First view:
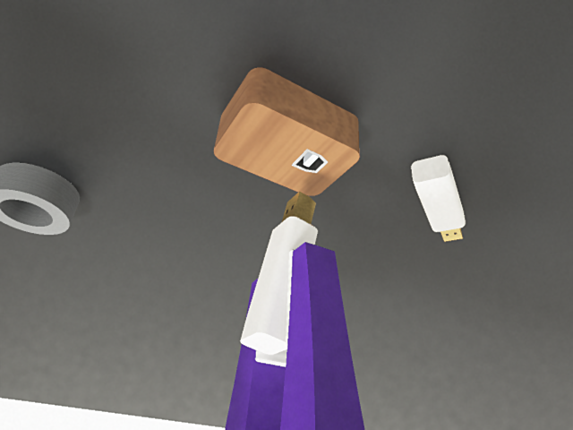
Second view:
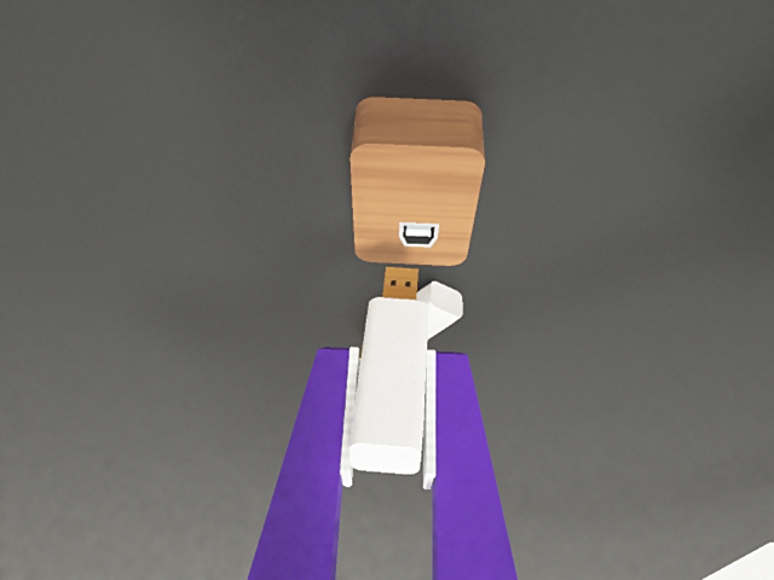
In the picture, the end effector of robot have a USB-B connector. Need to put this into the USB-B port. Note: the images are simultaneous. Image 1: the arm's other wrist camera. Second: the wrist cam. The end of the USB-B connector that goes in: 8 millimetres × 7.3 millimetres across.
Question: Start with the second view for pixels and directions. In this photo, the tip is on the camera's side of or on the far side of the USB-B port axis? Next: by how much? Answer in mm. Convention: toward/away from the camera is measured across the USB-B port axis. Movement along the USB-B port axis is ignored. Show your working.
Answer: The second view: tip at (401,277), USB-B port at (418,235)
The first view: tip at (302,201), USB-B port at (310,162)
Let g be the gap along the axis, d the offset away from the second view's camera, and s the offset to the right in the second view
s ≈ -4.0 mm
In the second view it looks 10.8 mm out along the axis: 0.76 g + 0.65 d + 0.01 s = 10.8
In the first view it looks -2.0 mm across the axis (right is positive): 0.87 d + 0.49 s = -2.0
Solving: g = 14.3 mm, d = 0.0 mm
So: 0.0 mm

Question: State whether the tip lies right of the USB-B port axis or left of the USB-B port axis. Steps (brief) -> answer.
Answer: Tip at (401,277), USB-B port at (418,235)
Gap along the axis ≈ 14.2 mm
Pushed straight in, it lands at (403,234)
Its miss has a component of 15.0 px left
Scale that way ≈ 3.76 px/mm
Offset = 15.0 / 3.76 = 4.0 mm
So: left

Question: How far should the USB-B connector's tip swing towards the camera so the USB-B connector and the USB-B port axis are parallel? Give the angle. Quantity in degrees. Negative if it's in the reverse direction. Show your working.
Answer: Tip at (401,277)
50 mm back along its center line: (384,458)
If it were straight, that would be at (393,474)
The difference has a component of 13.0 px towards the camera
At about 1.66 px/mm, that's 13.0 / 1.66 = 7.8 mm
Its back end leans asin(7.8 / 50) = 9° that way, so its tip points away from the camera
So: +9

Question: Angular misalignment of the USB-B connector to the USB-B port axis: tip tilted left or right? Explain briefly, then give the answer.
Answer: Tip at (401,277)
50 mm back along its center line: (384,458)
If it were straight, that would be at (393,474)
The difference has a component of 8.5 px left
At about 5.01 px/mm, that's 8.5 / 5.01 = 1.7 mm
Its back end leans asin(1.7 / 50) = 2° that way, so its tip points right
So: right

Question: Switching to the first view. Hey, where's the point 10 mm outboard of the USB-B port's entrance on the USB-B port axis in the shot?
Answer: (309,185)

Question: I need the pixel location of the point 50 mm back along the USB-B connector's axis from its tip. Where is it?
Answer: (265,343)

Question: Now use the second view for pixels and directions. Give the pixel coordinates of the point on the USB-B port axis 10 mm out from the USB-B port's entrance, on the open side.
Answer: (417,264)

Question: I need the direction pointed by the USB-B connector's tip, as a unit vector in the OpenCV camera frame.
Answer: [0.07, -0.72, 0.69]

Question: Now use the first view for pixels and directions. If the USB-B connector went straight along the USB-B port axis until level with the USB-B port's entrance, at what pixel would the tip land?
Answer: (304,168)
